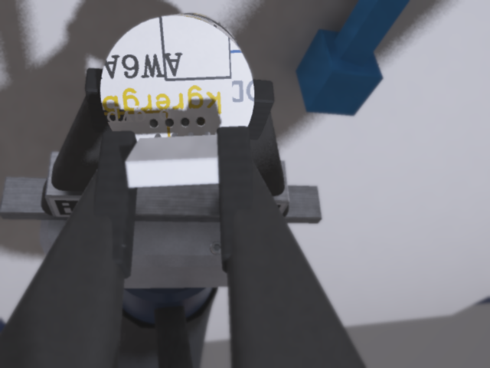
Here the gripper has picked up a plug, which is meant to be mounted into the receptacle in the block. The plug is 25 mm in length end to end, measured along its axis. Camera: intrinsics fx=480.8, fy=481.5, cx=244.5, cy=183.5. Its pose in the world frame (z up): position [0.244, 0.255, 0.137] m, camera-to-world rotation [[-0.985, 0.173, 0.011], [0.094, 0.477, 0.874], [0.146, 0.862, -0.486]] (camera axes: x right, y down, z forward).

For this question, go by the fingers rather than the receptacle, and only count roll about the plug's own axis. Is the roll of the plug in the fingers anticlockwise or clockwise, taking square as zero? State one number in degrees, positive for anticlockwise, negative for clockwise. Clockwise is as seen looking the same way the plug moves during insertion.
0
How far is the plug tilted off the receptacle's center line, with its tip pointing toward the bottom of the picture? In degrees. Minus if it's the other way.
0
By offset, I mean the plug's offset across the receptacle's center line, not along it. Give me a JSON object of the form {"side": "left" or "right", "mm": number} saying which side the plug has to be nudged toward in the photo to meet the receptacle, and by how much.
{"side": "left", "mm": 1.6}
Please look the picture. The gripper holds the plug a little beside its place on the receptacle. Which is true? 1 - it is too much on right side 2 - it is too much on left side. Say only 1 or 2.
1
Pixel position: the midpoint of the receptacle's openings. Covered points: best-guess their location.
(177, 122)
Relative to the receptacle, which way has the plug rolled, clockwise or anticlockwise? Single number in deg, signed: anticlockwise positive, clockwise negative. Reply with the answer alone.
0
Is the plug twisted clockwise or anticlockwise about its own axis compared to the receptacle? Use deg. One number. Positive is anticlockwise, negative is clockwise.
0
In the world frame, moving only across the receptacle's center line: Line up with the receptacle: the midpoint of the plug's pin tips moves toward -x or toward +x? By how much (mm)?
1.3 mm +x
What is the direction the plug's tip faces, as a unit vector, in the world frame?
[0.00, 0.65, -0.76]
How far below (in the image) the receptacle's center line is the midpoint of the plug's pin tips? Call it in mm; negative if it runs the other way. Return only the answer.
1.4
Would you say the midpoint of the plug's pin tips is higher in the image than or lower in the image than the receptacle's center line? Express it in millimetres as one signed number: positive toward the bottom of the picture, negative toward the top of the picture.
1.4
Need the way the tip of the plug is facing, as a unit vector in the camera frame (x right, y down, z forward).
[-0.05, -0.35, 0.94]
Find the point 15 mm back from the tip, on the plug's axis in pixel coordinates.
(177, 156)
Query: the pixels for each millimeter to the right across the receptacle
4.5
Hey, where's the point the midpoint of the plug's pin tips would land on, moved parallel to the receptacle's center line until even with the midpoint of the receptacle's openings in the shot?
(184, 128)
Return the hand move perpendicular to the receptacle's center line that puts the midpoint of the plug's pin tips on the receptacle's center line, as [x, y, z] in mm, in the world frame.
[1.3, -1.3, -1.1]
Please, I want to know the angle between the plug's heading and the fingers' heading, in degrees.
37
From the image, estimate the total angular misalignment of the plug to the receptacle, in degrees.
0
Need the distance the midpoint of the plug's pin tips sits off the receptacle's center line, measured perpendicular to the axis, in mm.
2.2
